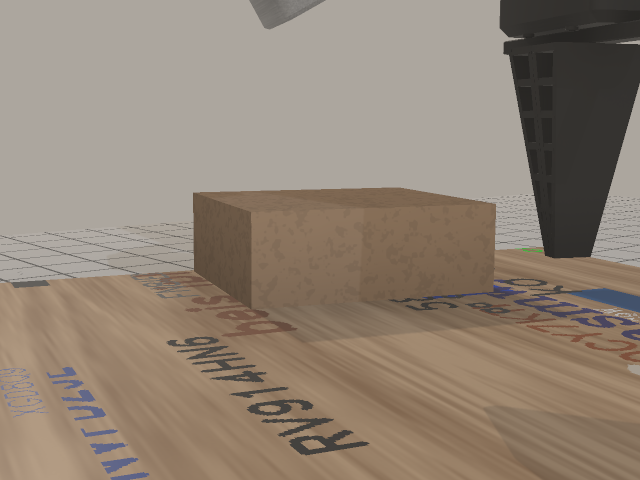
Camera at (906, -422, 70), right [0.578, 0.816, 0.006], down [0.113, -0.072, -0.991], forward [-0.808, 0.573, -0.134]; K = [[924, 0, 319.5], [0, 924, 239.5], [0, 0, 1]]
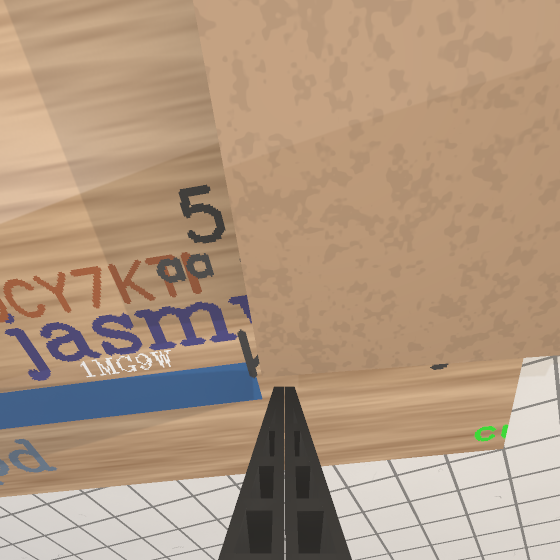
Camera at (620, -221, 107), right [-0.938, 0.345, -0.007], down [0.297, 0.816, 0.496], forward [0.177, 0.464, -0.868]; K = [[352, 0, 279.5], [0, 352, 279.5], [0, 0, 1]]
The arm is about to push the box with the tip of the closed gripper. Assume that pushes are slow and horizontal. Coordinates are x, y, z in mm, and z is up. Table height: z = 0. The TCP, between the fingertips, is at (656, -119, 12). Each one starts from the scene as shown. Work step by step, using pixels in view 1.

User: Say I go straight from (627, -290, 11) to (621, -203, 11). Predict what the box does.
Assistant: Center of mass: (335, 239)
Path: (158, 292) to (355, 266)
Looking along the push, its line passes 25 mm right of the center of mass.
Pushing on the right turns it counterclockwise.
Answer: It slides, and turns counterclockwise by about 25° (seen from above).

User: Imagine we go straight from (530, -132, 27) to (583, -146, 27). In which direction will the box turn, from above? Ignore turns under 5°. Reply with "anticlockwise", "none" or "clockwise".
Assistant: Center of mass: (335, 239)
Path: (357, 197) to (404, 207)
Looking along the push, its line passes 44 mm left of the center of mass.
Pushing on the left turns it clockwise.
Answer: clockwise
